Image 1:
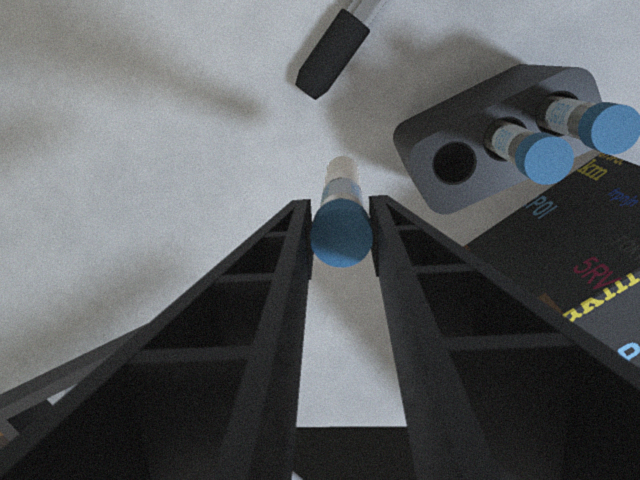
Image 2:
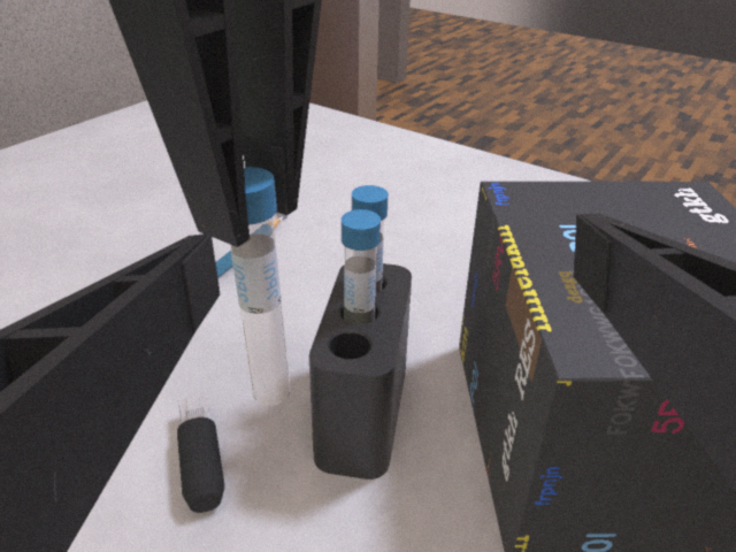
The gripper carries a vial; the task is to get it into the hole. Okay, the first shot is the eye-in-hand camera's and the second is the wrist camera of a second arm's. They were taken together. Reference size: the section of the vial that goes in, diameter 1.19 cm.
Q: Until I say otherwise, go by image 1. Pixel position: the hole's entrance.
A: (454, 163)
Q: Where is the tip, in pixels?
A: (342, 171)
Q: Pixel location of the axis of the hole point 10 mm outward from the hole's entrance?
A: (460, 169)
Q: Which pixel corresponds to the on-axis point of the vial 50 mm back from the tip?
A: (341, 209)
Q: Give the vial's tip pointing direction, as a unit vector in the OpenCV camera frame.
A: [0.04, -0.33, 0.94]
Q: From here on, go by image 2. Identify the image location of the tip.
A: (271, 393)
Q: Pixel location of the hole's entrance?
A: (349, 344)
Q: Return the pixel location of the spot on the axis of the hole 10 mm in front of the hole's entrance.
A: (349, 322)
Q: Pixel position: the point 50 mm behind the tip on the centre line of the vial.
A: (255, 261)
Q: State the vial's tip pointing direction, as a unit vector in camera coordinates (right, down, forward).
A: [0.00, 0.81, 0.58]
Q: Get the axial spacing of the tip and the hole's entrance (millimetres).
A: 9.3 mm
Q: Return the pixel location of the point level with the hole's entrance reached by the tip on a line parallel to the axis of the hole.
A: (273, 413)
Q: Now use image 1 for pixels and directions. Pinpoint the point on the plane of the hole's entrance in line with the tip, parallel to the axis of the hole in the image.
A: (342, 166)
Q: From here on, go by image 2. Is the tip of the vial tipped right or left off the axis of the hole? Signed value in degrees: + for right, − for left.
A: 1
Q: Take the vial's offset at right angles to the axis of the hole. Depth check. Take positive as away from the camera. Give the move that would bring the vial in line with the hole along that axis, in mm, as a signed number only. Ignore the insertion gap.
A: +32.1
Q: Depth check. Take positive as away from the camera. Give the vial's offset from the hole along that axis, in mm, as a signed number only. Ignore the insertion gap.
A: -32.1
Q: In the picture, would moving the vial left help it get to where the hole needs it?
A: No
